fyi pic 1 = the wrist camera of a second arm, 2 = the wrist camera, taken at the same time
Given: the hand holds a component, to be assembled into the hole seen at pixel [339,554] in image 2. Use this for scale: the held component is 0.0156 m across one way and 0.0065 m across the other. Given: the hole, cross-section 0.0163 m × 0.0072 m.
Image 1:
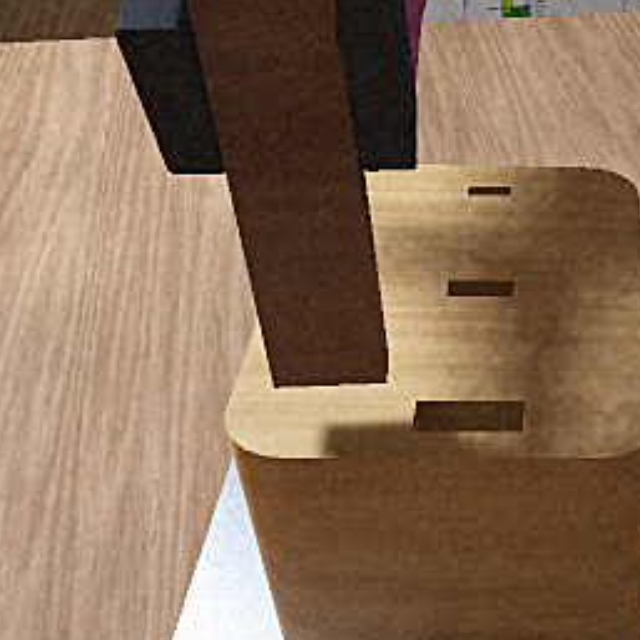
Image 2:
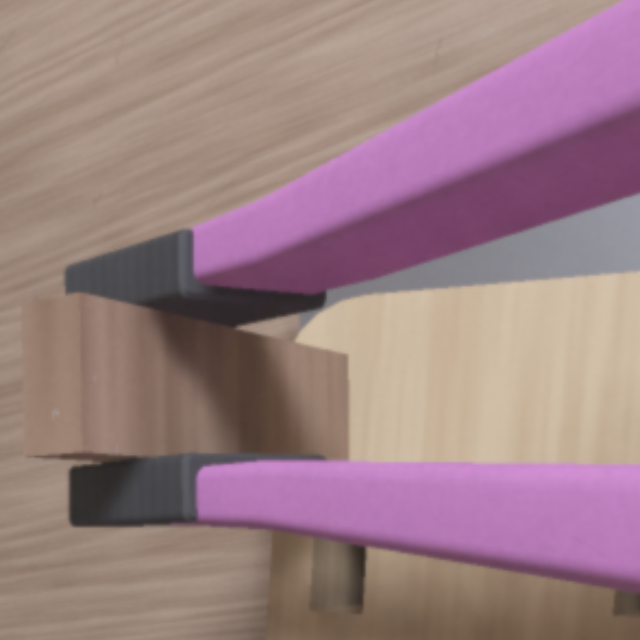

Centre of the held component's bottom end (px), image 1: (332, 371)
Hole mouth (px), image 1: (468, 416)
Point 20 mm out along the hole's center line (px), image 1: (460, 303)
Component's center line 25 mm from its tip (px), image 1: (304, 214)
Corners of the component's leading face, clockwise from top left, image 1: (278, 360), (388, 355), (387, 383), (273, 388)
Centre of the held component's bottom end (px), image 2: (323, 415)
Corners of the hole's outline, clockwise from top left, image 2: (316, 495), (370, 497), (362, 614), (309, 609)
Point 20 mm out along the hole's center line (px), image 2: (278, 556)
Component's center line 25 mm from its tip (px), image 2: (240, 403)
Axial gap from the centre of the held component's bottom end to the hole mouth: 0.83 cm
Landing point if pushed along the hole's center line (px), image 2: (347, 419)
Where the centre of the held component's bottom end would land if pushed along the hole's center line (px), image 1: (340, 416)

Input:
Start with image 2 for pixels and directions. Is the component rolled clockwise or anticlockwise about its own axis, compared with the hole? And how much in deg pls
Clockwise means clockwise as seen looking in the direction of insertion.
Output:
4 deg anticlockwise

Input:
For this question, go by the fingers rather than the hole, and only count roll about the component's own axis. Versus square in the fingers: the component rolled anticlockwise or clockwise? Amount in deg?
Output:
0 deg
